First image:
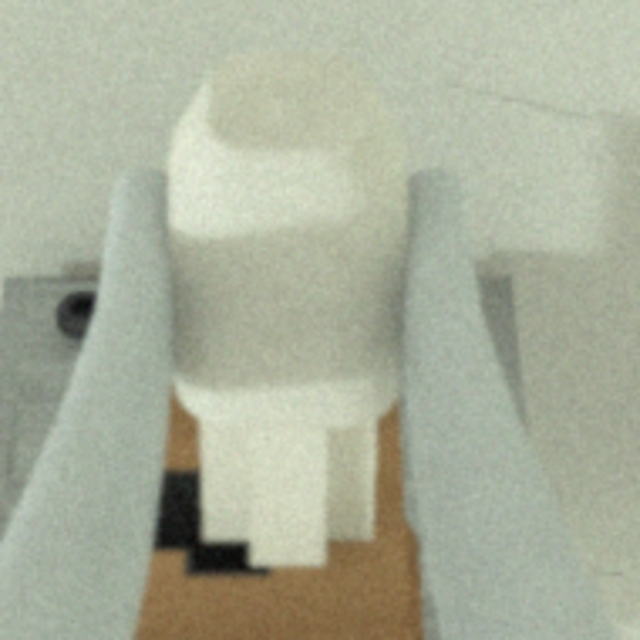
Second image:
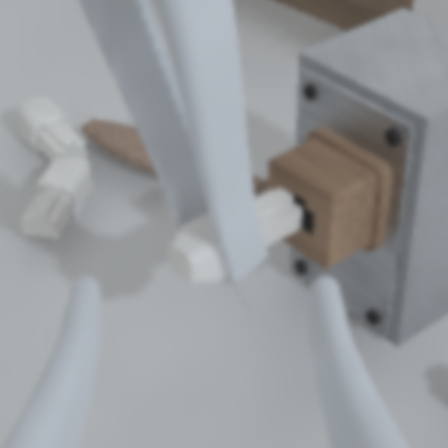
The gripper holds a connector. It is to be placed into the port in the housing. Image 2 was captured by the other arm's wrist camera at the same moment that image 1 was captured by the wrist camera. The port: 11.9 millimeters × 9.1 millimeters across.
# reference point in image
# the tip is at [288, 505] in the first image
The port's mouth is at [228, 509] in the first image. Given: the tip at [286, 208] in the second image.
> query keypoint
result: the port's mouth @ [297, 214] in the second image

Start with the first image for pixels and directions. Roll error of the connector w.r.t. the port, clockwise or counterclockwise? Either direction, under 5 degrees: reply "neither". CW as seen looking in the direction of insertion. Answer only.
neither
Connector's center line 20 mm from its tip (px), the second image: [229, 237]
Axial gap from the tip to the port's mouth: 0 mm
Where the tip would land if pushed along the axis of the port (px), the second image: [287, 208]

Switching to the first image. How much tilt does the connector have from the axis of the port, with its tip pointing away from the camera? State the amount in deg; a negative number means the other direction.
0
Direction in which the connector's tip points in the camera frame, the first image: [0.00, 0.77, 0.64]
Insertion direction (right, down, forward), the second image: [0.77, -0.40, 0.49]
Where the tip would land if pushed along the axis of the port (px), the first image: [288, 506]
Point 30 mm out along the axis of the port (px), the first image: [221, 186]
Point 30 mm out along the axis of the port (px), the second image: [210, 260]
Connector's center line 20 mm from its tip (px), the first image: [288, 298]
